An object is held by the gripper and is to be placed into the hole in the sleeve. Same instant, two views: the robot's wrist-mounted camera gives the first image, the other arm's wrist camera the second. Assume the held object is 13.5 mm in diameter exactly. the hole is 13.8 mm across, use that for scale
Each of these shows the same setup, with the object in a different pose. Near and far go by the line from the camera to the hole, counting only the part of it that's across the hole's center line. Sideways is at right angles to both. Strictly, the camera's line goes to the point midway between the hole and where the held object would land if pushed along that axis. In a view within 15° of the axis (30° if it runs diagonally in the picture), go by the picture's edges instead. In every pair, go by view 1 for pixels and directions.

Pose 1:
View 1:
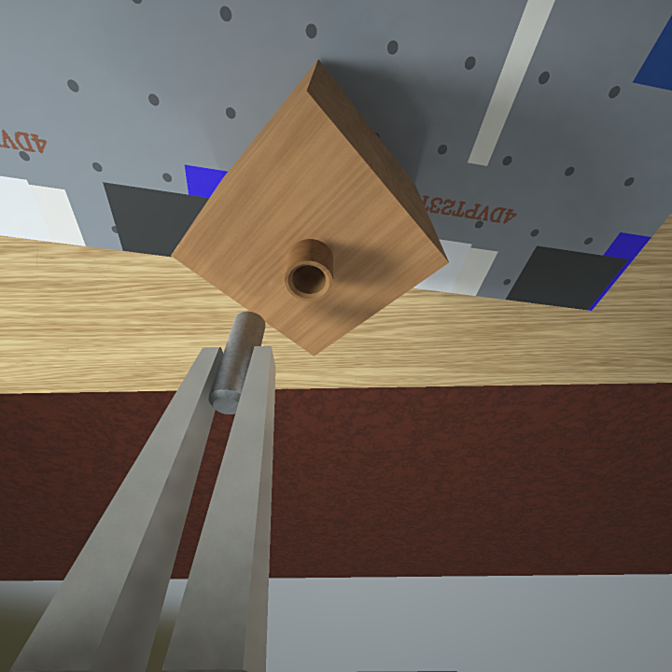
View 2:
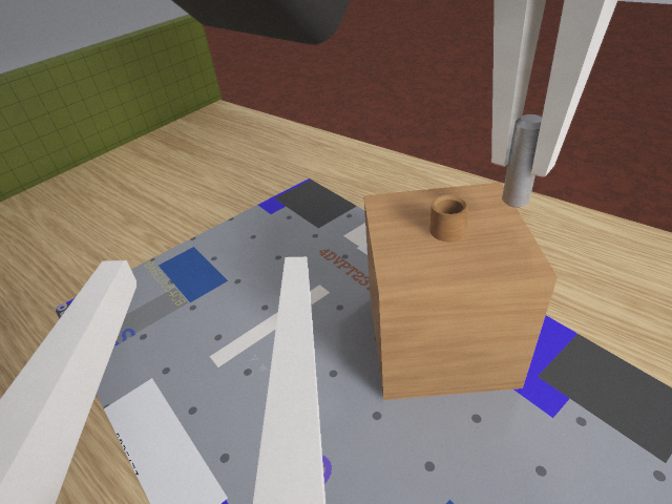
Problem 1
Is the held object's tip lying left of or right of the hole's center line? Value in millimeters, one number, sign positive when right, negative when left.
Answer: -20
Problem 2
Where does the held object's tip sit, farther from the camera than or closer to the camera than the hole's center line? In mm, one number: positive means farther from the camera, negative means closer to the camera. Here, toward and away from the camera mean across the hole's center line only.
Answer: 26
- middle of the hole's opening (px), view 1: (308, 282)
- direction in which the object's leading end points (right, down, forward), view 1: [0.00, -0.69, 0.73]

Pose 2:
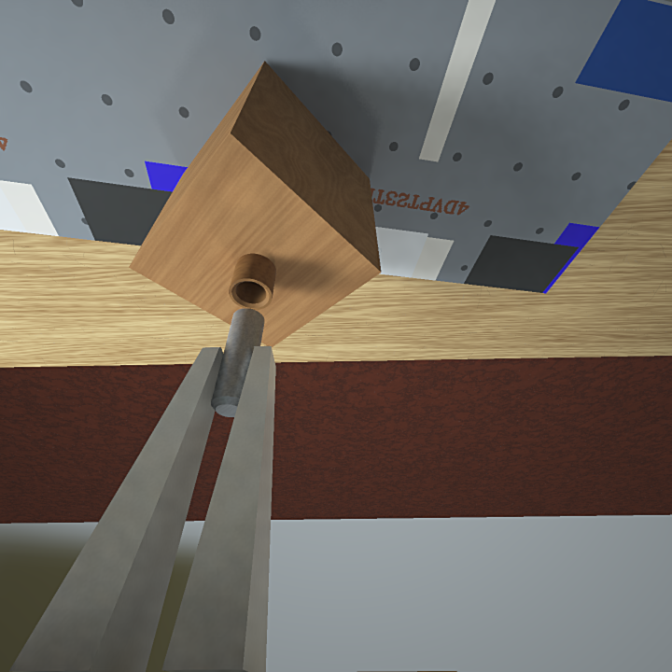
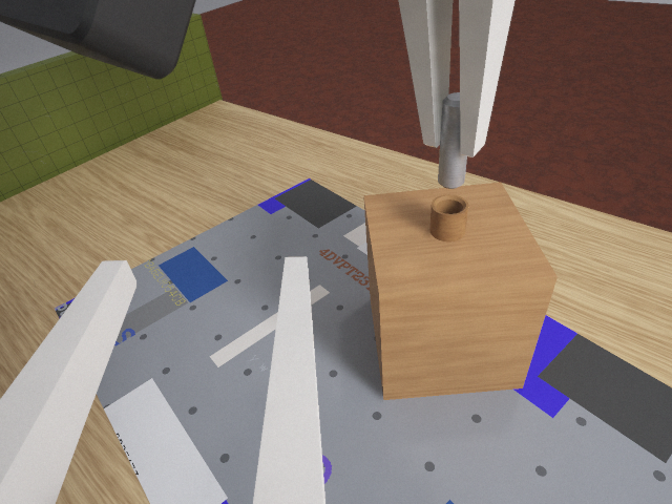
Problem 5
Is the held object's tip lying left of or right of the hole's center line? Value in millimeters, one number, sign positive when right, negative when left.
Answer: 1
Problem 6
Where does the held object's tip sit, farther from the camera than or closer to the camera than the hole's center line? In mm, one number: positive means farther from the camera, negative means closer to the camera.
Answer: 1
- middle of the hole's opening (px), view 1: (250, 295)
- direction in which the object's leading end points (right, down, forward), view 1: [-0.01, -0.77, 0.64]

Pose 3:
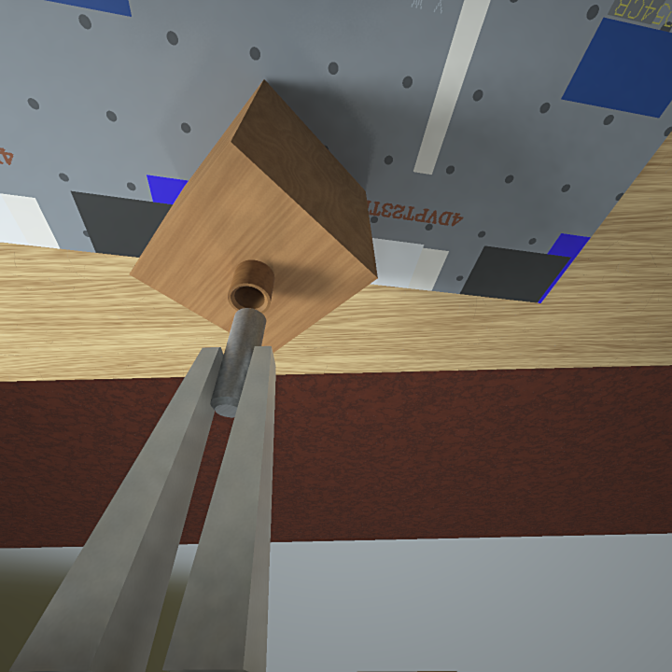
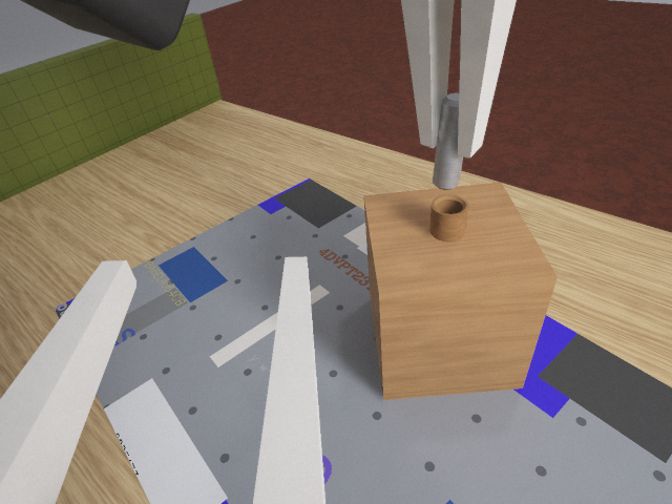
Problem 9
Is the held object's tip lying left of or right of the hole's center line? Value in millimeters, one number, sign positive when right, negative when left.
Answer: 2
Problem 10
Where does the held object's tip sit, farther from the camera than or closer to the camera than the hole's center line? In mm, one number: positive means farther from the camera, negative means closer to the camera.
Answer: -2
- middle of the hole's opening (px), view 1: (249, 300)
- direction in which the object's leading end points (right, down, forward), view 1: [0.02, -0.78, 0.63]

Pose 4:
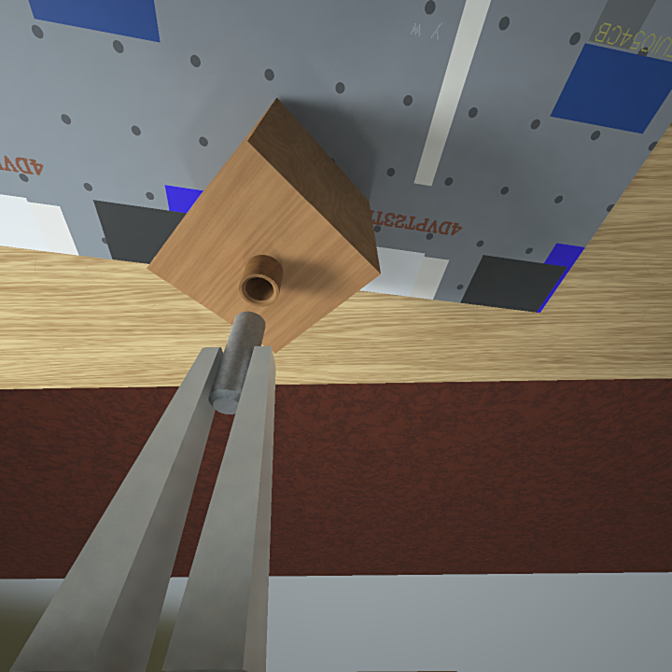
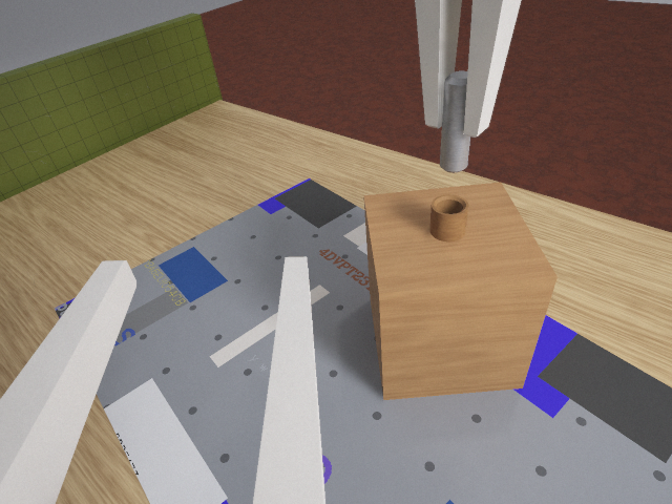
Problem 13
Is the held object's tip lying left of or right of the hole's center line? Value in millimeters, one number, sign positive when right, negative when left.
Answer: 0
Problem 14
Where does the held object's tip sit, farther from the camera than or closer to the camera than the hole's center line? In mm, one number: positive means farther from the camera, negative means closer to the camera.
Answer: 0
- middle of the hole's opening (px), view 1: (259, 291)
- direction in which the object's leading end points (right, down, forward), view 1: [0.00, -0.69, 0.73]
